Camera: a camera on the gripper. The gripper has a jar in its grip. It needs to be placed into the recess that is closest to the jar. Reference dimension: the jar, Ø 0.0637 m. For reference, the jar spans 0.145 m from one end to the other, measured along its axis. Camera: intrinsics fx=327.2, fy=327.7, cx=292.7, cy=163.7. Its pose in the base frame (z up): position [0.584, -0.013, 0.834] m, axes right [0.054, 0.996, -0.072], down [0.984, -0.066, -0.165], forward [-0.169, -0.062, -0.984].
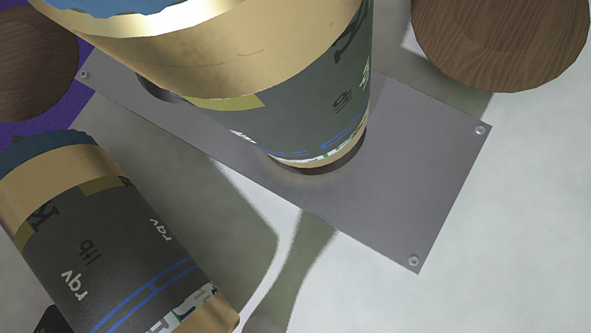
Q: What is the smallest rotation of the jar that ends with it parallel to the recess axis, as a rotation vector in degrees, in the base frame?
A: [-8, 0, 0]

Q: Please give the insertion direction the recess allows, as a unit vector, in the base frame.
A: [0.00, 0.00, -1.00]

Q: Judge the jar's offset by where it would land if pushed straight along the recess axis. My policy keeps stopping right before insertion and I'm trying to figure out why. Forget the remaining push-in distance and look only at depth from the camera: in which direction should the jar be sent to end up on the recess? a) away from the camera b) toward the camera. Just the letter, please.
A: b

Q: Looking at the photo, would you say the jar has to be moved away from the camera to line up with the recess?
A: No

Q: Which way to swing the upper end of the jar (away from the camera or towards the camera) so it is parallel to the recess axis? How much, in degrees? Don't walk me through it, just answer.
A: 0 deg

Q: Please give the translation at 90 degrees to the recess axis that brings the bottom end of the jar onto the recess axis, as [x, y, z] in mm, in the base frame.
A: [1.3, 1.0, 0.0]

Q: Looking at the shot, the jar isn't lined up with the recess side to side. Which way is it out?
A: Left

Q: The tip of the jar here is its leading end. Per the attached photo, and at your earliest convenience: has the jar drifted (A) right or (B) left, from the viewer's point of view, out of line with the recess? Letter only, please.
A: B
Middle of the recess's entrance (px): (310, 119)
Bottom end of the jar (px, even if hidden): (308, 109)
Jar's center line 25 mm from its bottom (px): (299, 92)
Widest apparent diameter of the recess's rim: 113 px
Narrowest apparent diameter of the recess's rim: 108 px
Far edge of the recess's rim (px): (307, 66)
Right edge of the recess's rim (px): (367, 114)
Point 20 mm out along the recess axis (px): (310, 107)
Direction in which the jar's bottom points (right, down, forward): [0.21, 0.15, 0.97]
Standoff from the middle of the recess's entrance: 13.2 mm
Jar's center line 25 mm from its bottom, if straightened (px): (306, 91)
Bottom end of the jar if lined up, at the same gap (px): (310, 111)
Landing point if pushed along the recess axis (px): (309, 117)
